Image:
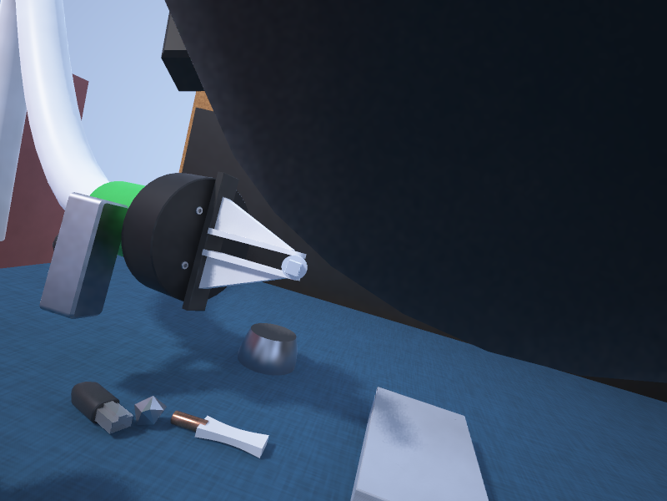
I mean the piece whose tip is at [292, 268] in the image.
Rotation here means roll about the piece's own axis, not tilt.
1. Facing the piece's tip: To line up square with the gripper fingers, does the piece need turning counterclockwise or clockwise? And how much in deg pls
counterclockwise, 4.9°

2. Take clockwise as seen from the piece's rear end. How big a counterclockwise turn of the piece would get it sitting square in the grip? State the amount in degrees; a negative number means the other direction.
-4.9

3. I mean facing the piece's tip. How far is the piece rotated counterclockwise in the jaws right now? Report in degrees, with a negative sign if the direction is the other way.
-4.9
